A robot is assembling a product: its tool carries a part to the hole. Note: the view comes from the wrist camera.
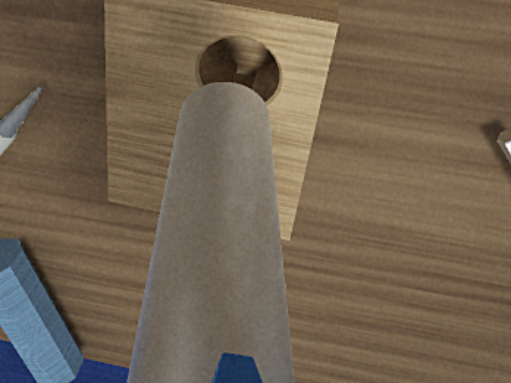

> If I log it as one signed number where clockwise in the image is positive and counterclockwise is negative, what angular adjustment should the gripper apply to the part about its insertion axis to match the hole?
-9°
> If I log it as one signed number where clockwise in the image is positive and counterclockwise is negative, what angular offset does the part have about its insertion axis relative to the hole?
9°
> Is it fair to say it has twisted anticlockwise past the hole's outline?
No
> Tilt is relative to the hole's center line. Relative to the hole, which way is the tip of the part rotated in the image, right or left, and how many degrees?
Left, 10 degrees
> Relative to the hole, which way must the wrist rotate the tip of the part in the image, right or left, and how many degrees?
Right, 10 degrees
